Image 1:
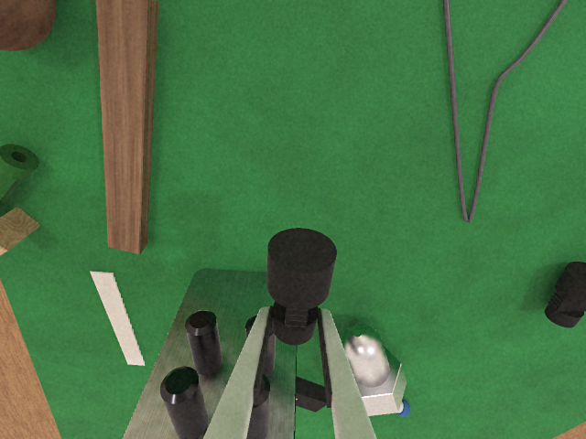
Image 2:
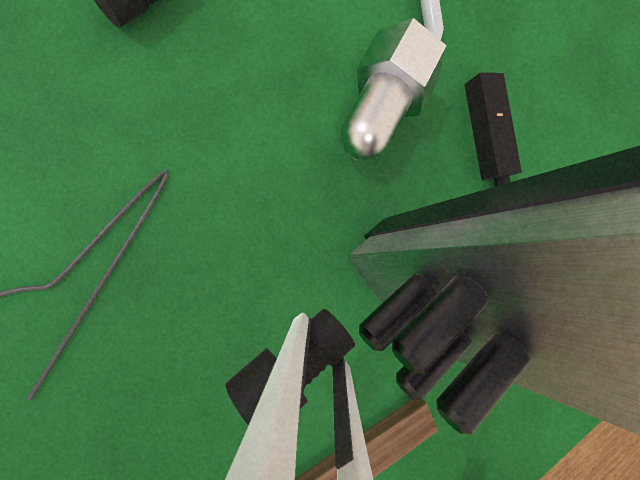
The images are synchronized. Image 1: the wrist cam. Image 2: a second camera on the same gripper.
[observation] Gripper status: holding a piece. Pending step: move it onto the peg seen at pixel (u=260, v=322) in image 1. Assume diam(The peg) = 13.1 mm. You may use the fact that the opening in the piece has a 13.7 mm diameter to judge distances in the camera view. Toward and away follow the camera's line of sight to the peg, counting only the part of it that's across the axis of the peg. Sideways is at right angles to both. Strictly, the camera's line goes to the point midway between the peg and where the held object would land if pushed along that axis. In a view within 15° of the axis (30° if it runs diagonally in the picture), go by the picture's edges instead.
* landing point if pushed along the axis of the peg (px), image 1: (292, 334)
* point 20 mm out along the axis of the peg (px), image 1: (260, 290)
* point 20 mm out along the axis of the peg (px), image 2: (328, 379)
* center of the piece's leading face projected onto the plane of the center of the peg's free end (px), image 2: (350, 315)
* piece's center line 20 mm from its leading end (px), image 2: (296, 365)
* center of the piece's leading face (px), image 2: (339, 326)
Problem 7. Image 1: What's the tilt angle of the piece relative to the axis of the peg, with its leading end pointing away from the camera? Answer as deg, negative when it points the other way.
0
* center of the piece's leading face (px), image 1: (293, 326)
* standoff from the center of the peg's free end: 5.9 mm
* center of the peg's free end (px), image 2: (367, 341)
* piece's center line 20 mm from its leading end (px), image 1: (297, 291)
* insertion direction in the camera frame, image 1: [-0.05, 0.83, 0.56]
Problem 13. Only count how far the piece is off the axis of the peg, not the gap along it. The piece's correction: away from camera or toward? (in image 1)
Away from the camera.
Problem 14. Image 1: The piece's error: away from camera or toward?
Toward the camera.
